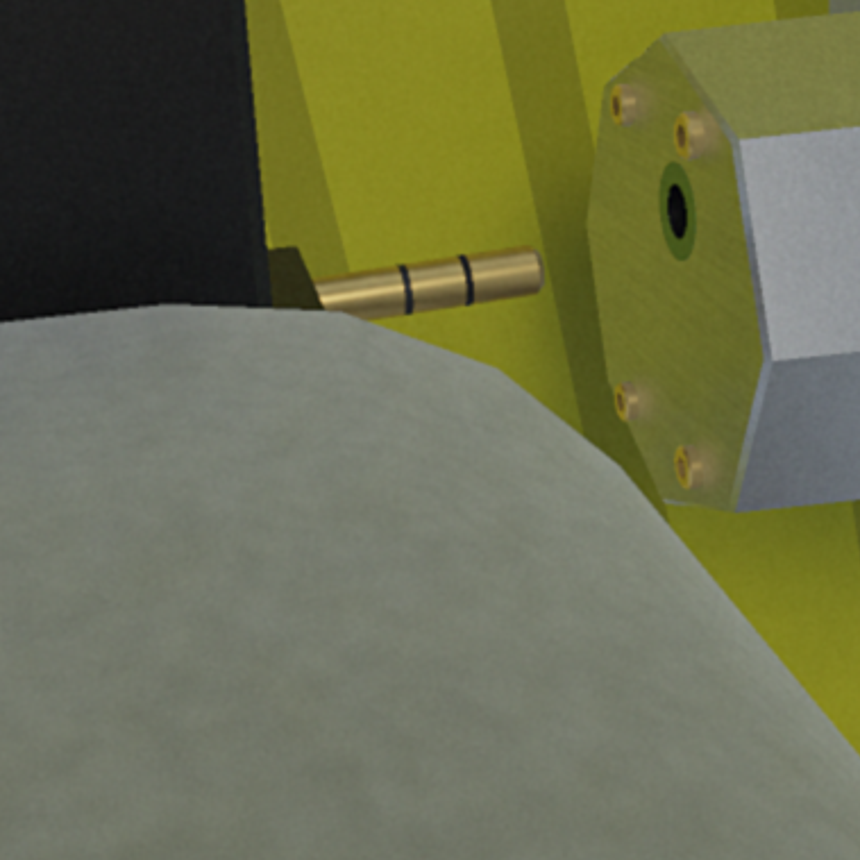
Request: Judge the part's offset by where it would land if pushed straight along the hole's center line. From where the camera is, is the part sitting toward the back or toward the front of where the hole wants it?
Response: back
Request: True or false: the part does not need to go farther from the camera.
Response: True
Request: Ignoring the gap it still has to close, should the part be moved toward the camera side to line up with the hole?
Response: Yes
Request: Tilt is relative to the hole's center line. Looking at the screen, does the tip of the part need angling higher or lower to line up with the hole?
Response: Lower
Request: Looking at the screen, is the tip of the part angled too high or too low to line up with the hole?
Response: Too high
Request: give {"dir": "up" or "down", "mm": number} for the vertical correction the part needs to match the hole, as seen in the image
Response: {"dir": "up", "mm": 5}
